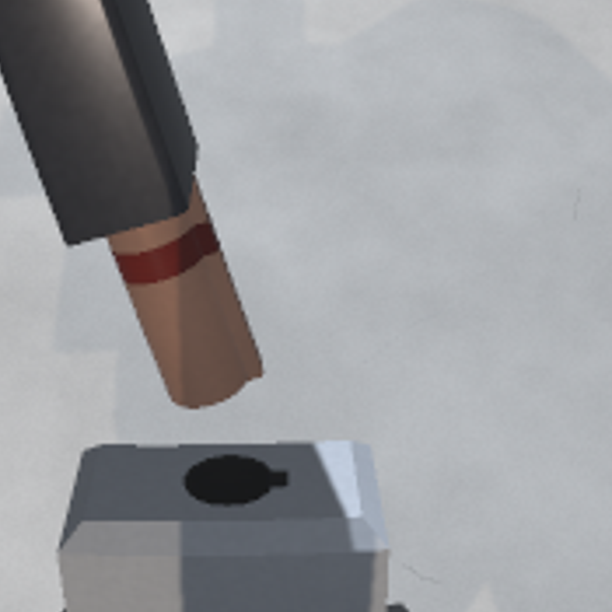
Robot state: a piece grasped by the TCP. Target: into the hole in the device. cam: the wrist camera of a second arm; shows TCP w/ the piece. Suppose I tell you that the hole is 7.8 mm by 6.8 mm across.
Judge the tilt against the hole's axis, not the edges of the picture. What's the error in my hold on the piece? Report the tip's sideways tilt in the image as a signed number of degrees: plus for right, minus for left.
16.0°
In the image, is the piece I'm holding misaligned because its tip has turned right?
Yes
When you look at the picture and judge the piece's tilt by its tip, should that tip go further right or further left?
The tip should go further left.
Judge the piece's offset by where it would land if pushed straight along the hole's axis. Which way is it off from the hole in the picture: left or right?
Left
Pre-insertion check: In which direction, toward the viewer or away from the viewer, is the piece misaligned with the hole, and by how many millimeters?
Away from the viewer, 1.1 mm
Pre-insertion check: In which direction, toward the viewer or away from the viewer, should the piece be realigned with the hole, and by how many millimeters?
Toward the viewer, 1.1 mm
